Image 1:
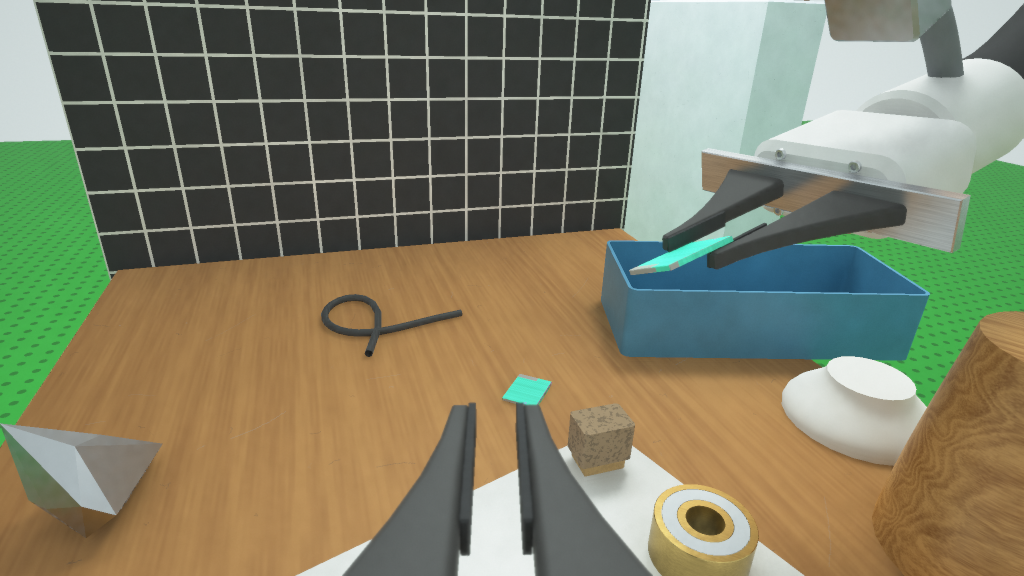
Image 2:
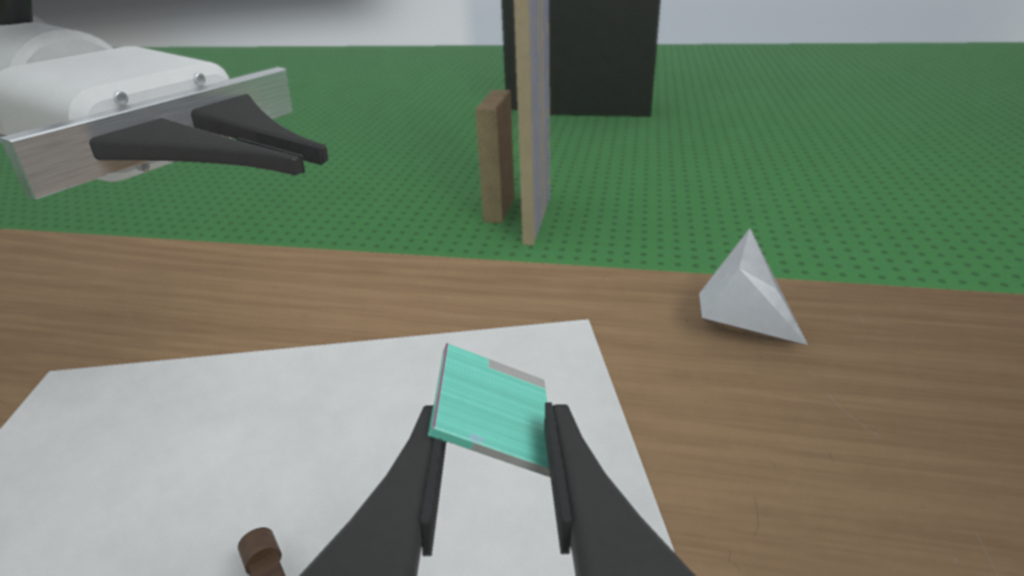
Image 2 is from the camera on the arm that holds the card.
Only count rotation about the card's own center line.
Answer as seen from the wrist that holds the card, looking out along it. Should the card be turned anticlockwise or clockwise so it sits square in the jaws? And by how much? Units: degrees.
anticlockwise, 23 degrees
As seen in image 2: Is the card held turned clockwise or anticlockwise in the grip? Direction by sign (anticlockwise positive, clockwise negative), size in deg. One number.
-23
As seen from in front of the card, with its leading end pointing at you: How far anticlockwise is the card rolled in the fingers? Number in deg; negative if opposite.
23
